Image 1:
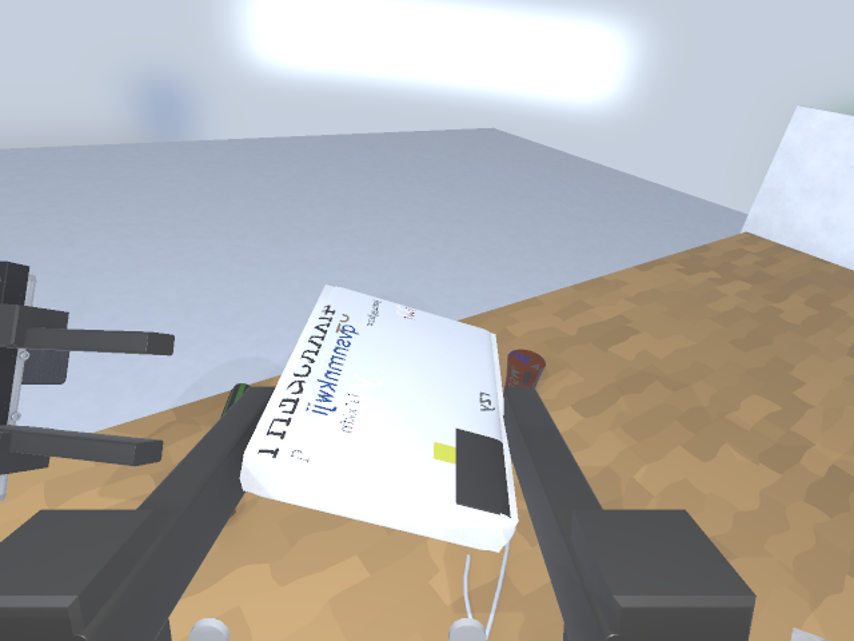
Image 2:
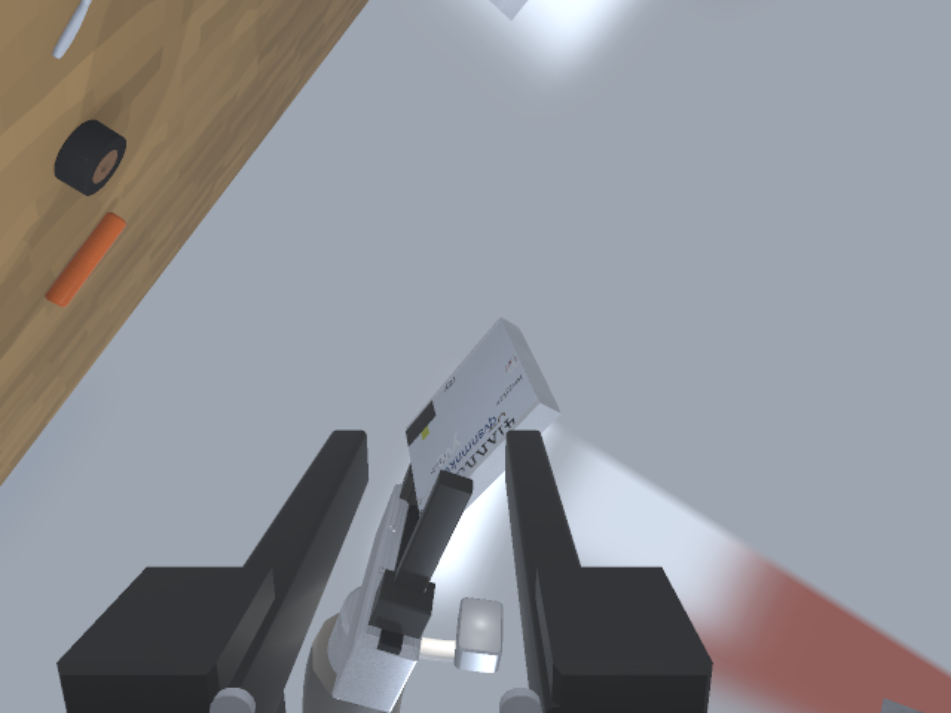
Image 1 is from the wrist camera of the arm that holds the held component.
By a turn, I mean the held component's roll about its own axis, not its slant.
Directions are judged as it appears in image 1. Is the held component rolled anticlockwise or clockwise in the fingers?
clockwise
